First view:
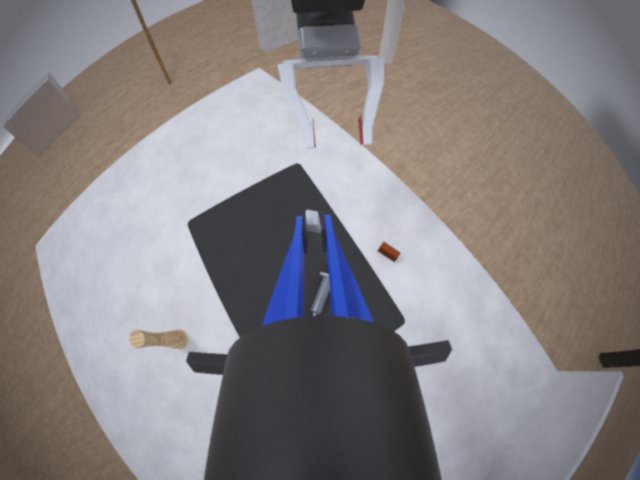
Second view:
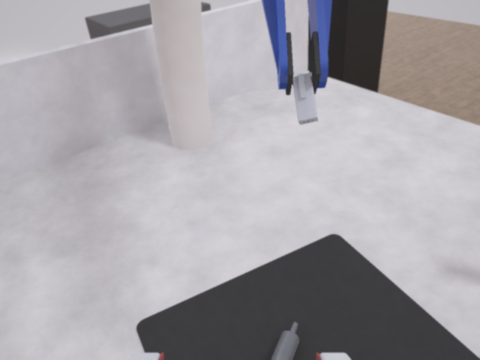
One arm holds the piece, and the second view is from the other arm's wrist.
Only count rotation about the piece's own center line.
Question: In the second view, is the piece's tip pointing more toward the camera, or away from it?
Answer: toward

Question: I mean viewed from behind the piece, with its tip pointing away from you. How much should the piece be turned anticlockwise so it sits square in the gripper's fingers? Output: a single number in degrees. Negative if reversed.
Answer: 17.6

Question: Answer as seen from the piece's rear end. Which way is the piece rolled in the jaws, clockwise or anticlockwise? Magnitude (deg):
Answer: clockwise, 17.6°

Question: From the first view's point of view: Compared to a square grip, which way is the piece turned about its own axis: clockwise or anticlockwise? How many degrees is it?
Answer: clockwise, 17.6°

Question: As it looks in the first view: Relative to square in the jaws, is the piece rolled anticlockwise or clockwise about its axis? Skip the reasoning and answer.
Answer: clockwise
